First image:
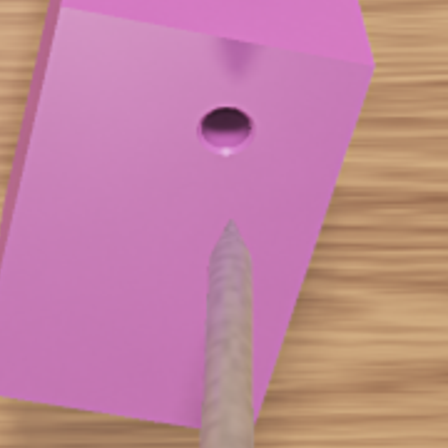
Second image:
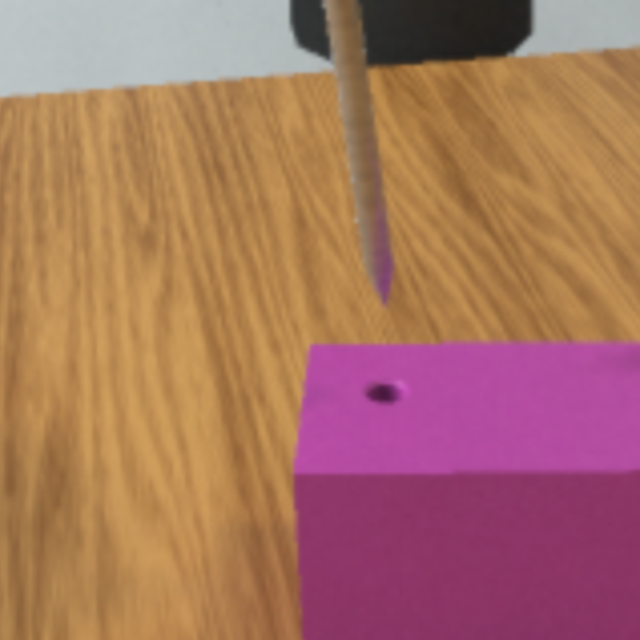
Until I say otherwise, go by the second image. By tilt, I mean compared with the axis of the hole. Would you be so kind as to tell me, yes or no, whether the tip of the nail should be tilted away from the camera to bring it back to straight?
No

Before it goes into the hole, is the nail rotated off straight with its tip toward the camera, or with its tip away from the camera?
It's rotated with its tip away from the camera.

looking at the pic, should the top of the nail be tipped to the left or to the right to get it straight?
right
